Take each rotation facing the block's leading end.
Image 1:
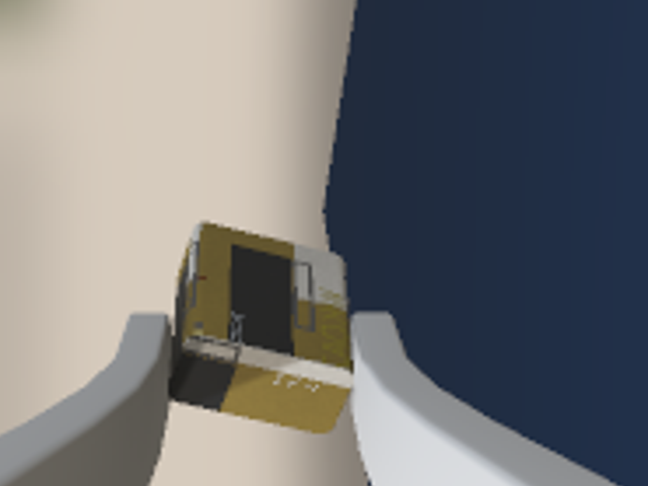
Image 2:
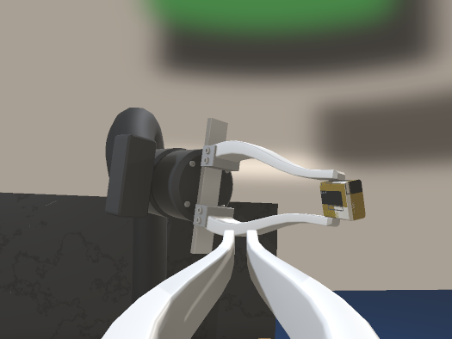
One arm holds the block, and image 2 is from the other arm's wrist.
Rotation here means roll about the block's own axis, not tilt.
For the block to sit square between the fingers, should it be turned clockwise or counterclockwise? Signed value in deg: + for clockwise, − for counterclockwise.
17
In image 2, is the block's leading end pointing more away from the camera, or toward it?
Toward
